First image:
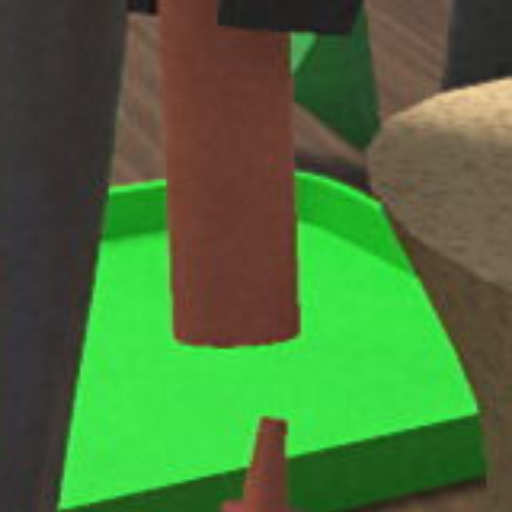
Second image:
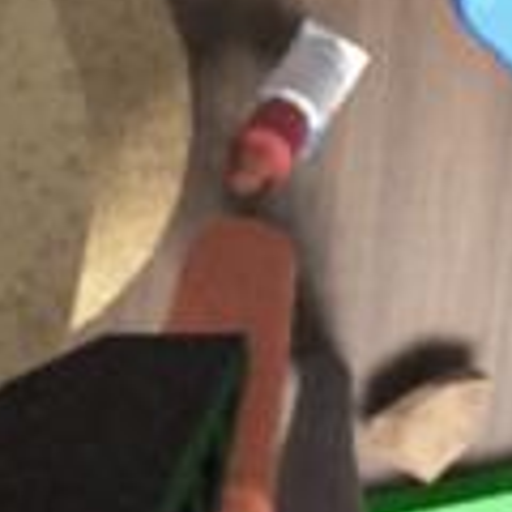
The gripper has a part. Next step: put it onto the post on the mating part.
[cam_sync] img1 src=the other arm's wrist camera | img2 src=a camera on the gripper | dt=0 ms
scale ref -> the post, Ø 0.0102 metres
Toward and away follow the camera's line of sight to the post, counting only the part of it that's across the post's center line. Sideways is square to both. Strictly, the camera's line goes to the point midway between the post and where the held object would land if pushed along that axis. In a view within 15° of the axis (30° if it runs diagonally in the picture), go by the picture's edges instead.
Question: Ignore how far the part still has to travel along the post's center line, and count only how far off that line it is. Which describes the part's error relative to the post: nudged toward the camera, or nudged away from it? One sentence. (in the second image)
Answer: It's nudged away from the camera.

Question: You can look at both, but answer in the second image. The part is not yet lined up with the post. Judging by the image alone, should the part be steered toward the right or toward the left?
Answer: Toward the left

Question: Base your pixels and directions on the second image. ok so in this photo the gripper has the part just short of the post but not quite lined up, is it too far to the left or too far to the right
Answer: too far to the right

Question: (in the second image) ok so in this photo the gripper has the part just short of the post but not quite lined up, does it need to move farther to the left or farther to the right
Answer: farther to the left

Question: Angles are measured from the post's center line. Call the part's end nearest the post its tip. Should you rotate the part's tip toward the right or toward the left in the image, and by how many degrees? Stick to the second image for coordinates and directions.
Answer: Toward the right, 8°
